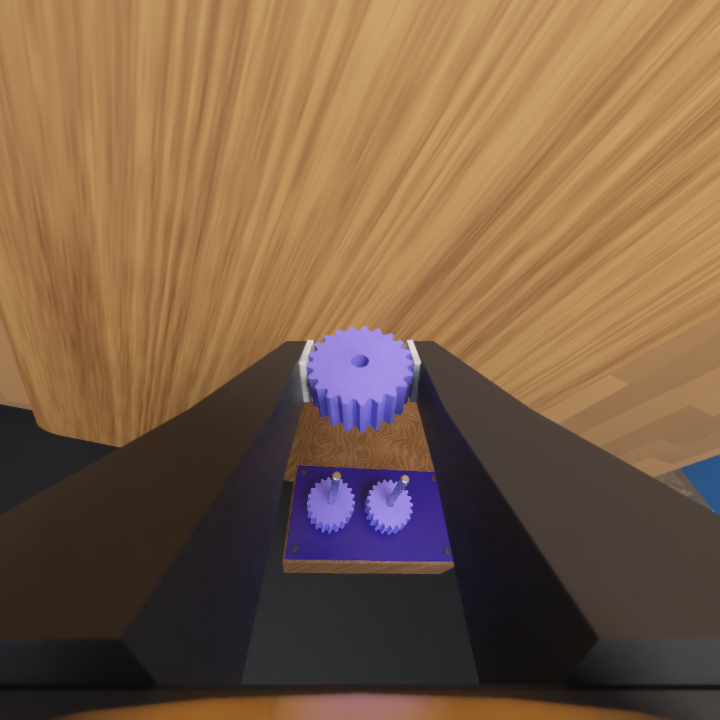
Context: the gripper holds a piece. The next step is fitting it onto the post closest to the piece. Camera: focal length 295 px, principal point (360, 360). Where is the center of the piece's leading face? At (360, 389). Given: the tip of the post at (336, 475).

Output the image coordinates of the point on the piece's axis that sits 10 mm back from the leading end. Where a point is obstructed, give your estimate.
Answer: (360, 368)
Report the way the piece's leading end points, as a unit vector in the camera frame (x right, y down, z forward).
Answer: [0.00, 0.69, 0.72]
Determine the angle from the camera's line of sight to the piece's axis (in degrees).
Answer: 38
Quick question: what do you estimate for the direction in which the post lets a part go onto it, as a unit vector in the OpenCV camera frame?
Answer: [-0.15, 0.69, 0.71]
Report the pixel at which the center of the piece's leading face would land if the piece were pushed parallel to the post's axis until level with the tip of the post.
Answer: (336, 490)
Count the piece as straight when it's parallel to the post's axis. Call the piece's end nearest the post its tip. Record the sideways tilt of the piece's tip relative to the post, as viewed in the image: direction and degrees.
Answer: Right, 8°
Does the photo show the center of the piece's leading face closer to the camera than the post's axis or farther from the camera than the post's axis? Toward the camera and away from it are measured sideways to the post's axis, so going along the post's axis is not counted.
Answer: Closer
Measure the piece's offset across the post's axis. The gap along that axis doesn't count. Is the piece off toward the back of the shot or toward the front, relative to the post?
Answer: Toward the front
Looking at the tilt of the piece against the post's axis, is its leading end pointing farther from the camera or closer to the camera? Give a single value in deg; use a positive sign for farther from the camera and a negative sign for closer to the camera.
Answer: 2
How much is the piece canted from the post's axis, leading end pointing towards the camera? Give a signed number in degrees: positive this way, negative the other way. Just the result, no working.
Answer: -2
